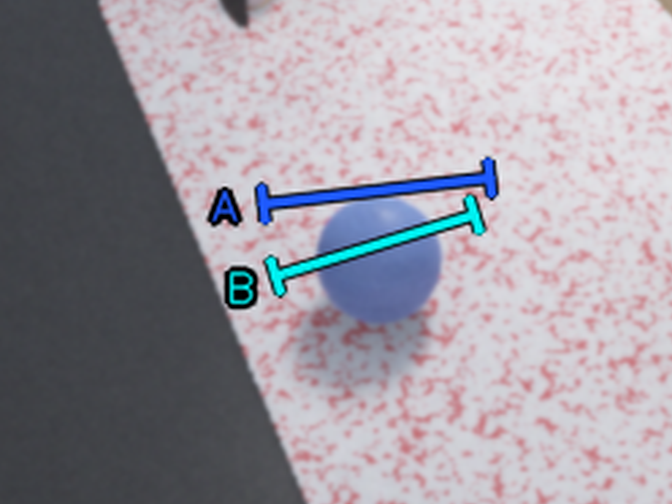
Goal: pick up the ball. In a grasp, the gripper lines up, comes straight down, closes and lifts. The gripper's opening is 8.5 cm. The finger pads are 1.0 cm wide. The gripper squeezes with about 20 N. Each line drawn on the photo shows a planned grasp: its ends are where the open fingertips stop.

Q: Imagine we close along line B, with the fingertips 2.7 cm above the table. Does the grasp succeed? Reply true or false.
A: true
